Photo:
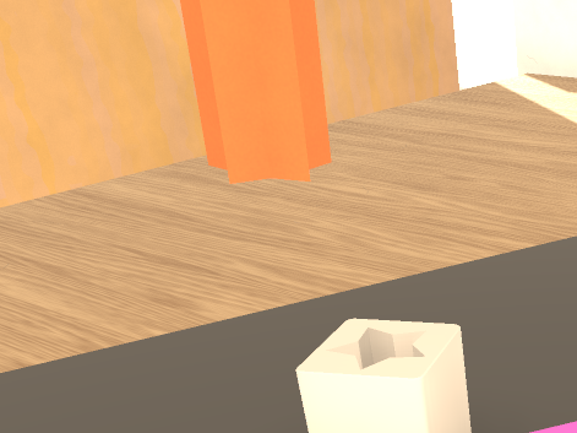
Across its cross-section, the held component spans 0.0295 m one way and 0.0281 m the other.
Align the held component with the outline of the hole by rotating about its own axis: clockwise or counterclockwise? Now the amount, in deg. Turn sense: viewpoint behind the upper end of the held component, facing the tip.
counterclockwise, 10 degrees

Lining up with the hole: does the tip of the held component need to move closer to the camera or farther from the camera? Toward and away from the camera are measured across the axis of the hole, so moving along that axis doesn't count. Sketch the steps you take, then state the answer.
Tip at (270, 168), hole at (381, 346)
Gap along the axis ≈ 54.2 mm
Pushed straight in, it lands at (309, 366)
Its miss has a component of 10.7 px closer to the camera
Scale that way ≈ 1.43 px/mm
Offset = 10.7 / 1.43 = 7.5 mm
=> farther

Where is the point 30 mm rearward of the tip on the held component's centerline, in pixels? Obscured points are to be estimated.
(252, 37)

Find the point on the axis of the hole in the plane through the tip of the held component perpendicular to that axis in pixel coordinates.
(352, 155)

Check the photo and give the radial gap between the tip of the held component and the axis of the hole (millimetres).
21.8 mm
